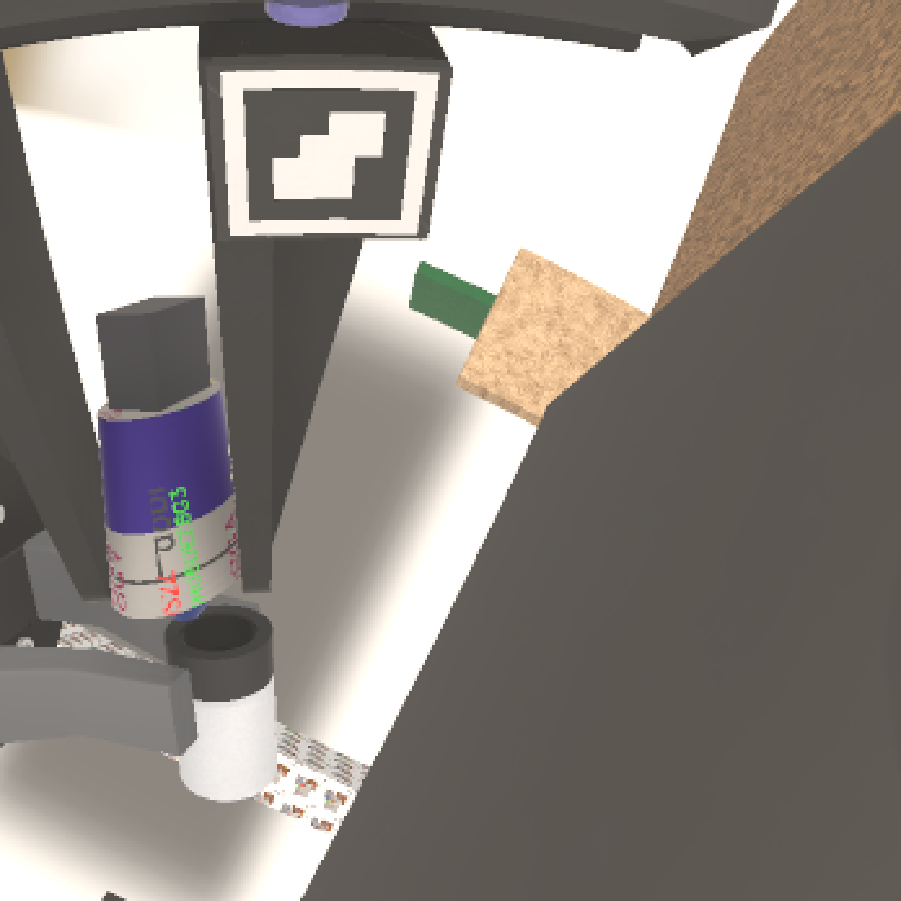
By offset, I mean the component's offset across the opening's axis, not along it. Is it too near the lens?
Yes
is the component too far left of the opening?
yes
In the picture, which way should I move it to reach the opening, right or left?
right
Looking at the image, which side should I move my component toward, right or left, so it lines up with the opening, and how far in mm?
Right, 5.1 mm
